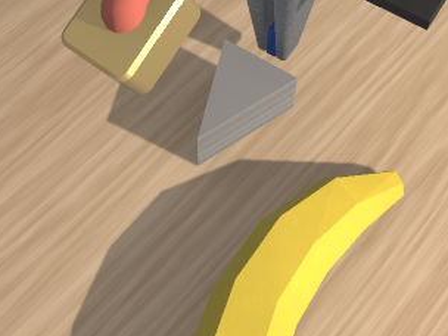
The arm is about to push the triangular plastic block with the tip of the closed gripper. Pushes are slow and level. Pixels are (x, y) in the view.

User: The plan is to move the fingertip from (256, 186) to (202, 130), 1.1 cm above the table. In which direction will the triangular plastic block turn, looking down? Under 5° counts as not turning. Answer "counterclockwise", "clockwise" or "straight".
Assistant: clockwise
